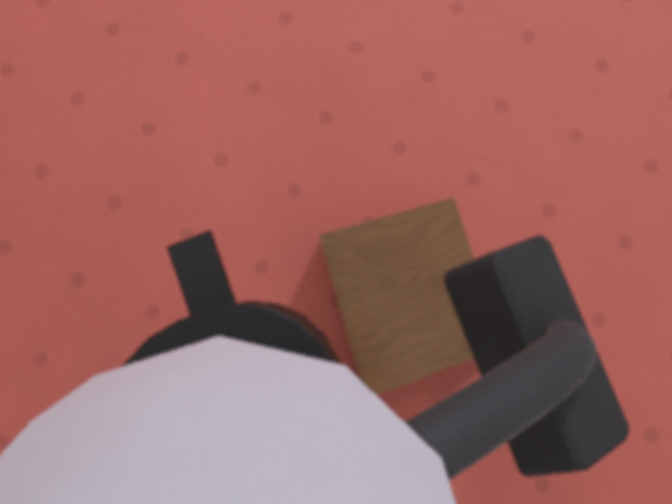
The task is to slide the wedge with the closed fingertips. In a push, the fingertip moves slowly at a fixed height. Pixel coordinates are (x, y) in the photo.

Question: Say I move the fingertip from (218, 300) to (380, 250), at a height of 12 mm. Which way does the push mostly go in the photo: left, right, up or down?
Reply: right

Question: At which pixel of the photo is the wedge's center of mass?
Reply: (393, 297)

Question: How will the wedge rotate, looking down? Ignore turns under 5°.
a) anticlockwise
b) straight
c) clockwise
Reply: c
